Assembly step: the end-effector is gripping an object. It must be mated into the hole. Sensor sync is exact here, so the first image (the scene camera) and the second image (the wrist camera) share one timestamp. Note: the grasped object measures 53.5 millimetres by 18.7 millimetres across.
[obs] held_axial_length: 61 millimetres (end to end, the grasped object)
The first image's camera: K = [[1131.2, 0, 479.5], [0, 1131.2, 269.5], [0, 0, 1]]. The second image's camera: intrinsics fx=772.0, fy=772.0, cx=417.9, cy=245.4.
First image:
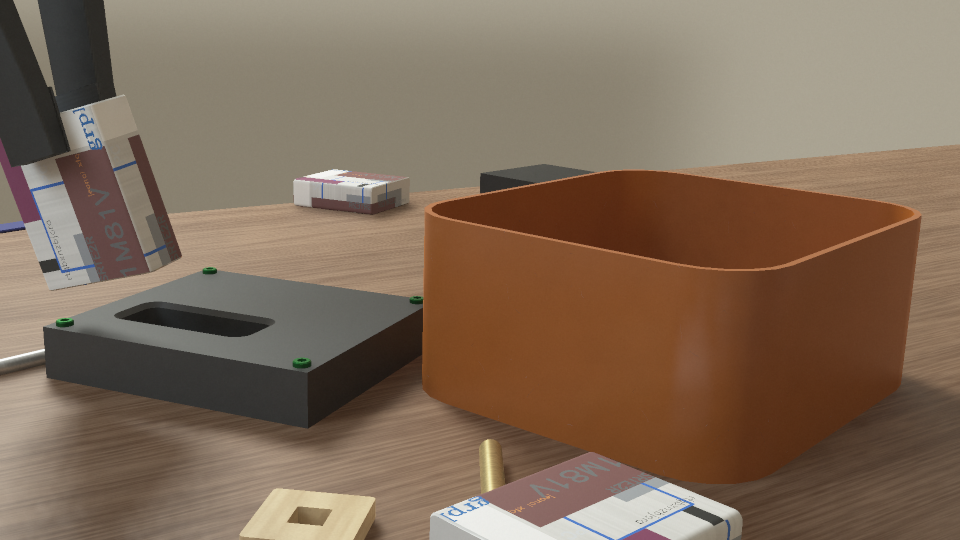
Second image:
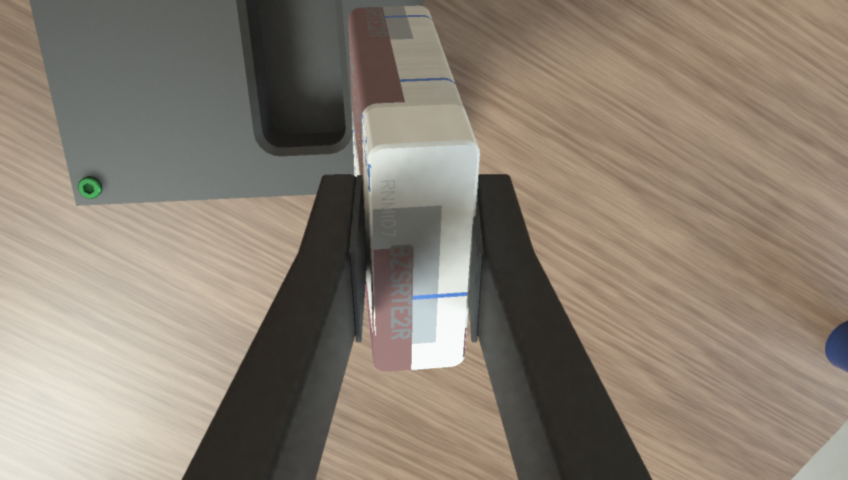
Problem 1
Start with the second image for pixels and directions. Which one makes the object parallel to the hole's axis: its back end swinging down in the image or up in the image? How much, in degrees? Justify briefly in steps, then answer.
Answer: Leading end at [390, 112]
50 mm back along its center line: [414, 234]
If it were straight, that would be at [381, 170]
The difference has a component of 67.1 px down in the image
At about 4.97 px/mm, that's 67.1 / 4.97 = 13.5 mm
Its back end leans asin(13.5 / 50) = 16° that way, so its leading end points up in the image
=> 16° up

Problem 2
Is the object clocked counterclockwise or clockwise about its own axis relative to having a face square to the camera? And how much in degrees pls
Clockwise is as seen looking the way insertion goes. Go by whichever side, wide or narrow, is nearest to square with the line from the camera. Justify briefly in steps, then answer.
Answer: Across its leading end, its midline runs from [354, 113] to [425, 110]
Square to the camera, that would run from [355, 119] to [425, 105]
So it's rolled about 10° clockwise
=> 10° clockwise

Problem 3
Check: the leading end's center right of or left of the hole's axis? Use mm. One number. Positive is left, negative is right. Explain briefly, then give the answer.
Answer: Leading end at [390, 112], hole at [293, 41]
Gap along the axis ≈ 21.4 mm
Pushed straight in, it lands at [392, 95]
Its miss has a component of 97.5 px right
Scale that way ≈ 3.73 px/mm
Offset = 97.5 / 3.73 = 26.1 mm
=> -26.1

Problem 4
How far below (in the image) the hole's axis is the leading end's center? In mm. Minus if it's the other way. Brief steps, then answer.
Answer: Leading end at [390, 112], hole at [293, 41]
Gap along the axis ≈ 21.4 mm
Pushed straight in, it lands at [392, 95]
Its miss has a component of 53.7 px down in the image
Scale that way ≈ 3.78 px/mm
Offset = 53.7 / 3.78 = 14.2 mm
=> 14.2

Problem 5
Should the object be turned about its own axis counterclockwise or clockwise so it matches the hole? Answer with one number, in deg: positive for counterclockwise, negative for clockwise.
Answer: 3

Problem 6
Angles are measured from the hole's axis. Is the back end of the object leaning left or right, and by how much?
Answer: Right, 7°
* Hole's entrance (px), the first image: [194, 318]
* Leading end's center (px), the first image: [115, 274]
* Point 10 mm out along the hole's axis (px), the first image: [193, 293]
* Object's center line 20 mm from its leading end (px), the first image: [96, 223]
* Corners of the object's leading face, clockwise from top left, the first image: [48, 291], [82, 276], [183, 256], [151, 272]
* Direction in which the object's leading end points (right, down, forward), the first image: [0.27, 0.94, 0.23]
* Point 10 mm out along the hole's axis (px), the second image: [287, 46]
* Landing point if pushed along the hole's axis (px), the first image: [118, 330]

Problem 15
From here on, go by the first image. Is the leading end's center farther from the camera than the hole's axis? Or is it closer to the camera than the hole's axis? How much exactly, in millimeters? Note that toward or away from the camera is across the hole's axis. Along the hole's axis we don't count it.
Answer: 10.1 mm closer

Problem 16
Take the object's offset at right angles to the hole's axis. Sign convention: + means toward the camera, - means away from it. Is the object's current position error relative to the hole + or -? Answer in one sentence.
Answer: The error is +.
